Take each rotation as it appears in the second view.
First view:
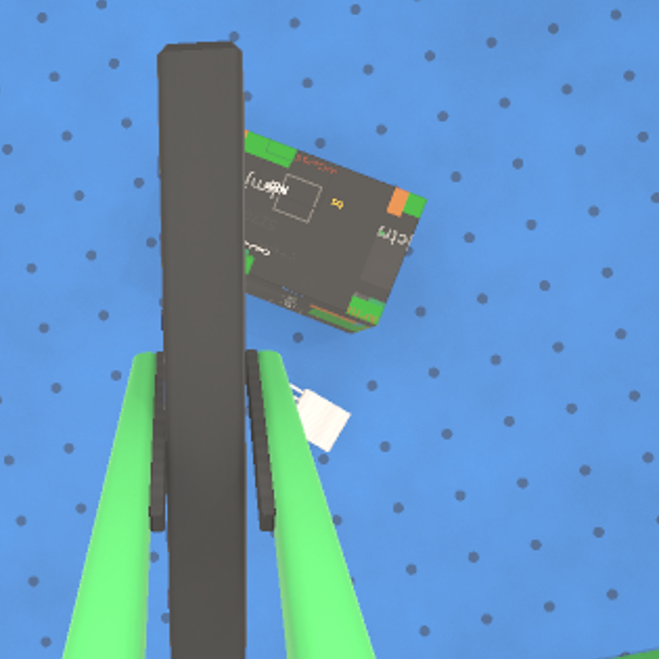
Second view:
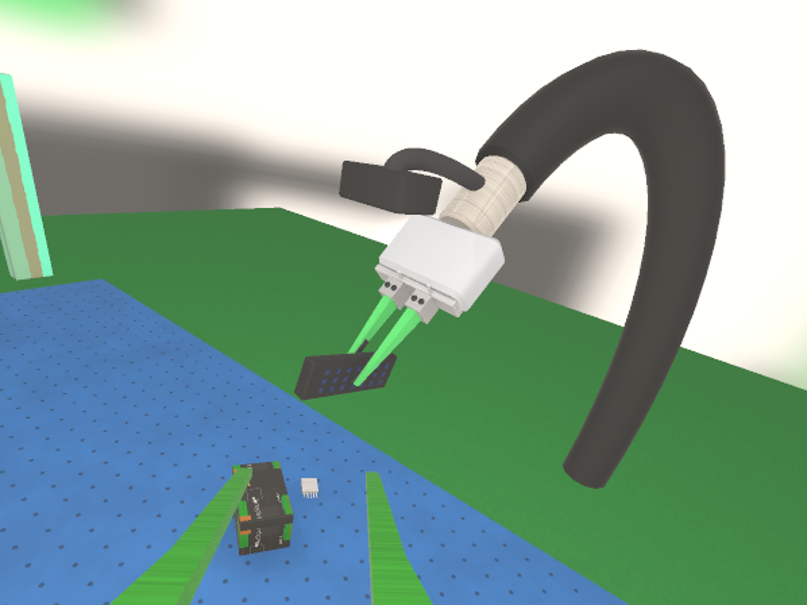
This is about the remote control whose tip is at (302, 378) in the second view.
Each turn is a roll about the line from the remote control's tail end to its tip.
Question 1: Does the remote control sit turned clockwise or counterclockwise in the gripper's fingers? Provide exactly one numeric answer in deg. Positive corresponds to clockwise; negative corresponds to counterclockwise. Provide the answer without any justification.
4
